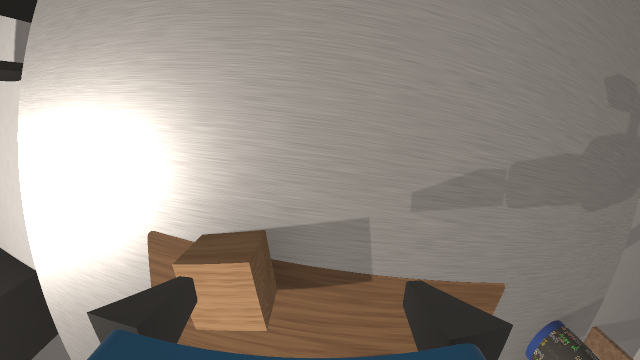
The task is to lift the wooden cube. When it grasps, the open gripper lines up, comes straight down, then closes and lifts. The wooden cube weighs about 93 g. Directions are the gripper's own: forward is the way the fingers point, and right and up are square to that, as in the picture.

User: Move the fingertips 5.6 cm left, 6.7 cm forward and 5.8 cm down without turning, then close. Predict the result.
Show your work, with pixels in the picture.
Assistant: Open fingertips: [178, 298] and [297, 308]
Their height above the table: 2.4 cm
Way in: clear.
The fingers overlap it by 3.0 cm from their tips.
Width at the pads: 5.4 cm
Once gripped, the pads press on it head-on.
Weight: about 93 g
Center of mass: [230, 279], 2.6 cm horizontally from the middle of where it's gripped
The pads can hold that.
Answer: It's held firmly, and lifts cleanly.
